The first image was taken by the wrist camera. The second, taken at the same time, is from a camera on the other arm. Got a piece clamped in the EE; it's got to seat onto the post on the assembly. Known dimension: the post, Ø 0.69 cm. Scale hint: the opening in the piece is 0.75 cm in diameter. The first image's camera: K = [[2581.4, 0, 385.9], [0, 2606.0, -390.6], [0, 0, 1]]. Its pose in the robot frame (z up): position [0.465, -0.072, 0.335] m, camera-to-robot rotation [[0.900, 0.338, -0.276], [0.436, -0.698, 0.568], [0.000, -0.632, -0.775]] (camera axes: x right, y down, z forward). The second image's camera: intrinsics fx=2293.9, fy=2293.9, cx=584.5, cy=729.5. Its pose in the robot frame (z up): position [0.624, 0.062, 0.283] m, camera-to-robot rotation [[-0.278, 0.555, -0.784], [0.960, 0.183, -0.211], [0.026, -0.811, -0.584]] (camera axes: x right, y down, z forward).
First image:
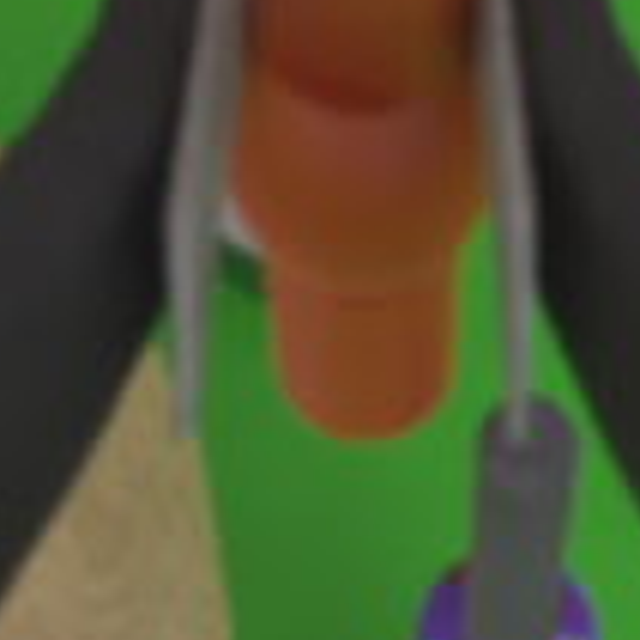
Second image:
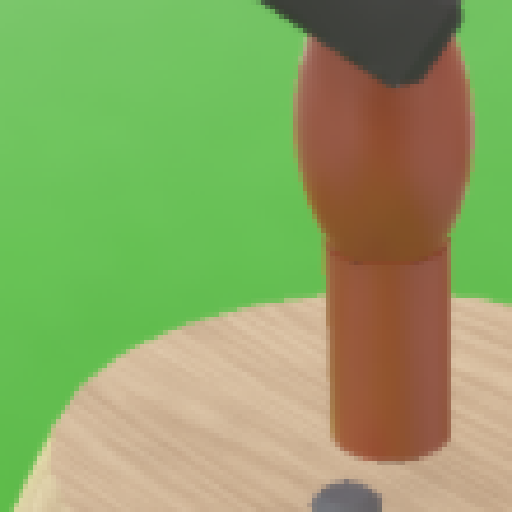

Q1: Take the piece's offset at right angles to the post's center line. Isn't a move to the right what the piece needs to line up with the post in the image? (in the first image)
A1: Yes
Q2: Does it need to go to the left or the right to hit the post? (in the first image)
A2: right
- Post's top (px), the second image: (346, 492)
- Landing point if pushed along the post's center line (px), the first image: (364, 355)
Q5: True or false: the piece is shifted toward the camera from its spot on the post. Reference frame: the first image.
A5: False
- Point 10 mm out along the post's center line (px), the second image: (342, 399)
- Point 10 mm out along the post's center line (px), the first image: (536, 374)
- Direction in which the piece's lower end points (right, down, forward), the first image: [0.00, 0.63, 0.78]
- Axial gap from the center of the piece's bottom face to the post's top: 0.1 mm
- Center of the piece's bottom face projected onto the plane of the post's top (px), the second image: (392, 436)
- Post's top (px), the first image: (529, 438)
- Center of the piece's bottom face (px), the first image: (364, 354)
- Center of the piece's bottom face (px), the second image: (392, 434)
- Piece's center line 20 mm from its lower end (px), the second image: (387, 248)
